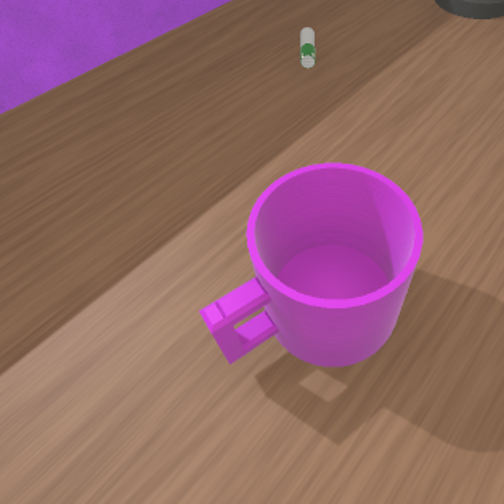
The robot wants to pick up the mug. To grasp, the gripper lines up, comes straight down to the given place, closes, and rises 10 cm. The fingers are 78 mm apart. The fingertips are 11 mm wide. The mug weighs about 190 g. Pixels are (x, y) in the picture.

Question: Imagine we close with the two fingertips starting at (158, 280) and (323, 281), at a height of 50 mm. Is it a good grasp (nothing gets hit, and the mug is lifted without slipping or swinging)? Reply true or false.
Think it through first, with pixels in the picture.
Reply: Way in: clear.
The fingers overlap it by 25 mm from their tips.
Width at the pads: 6 mm
Once gripped, the pads press on it head-on.
Weight: about 190 g
Center of mass: (323, 279), 31 mm horizontally from the middle of where it's gripped
The pads can hold that.
Answer: true
